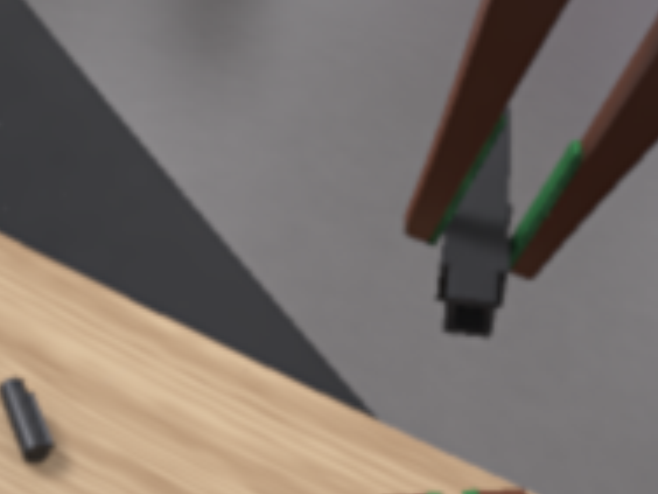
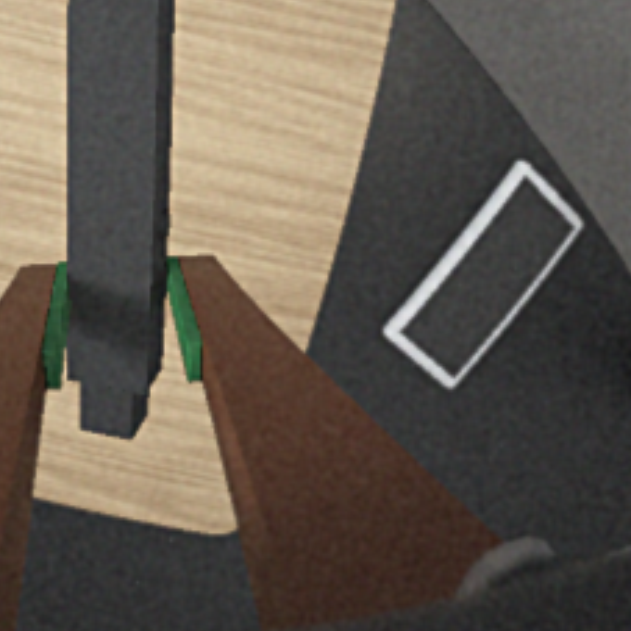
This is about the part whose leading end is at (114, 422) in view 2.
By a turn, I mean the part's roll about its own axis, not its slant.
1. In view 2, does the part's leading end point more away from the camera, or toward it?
away
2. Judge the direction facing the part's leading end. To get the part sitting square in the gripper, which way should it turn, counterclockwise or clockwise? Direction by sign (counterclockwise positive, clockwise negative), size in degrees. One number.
-20
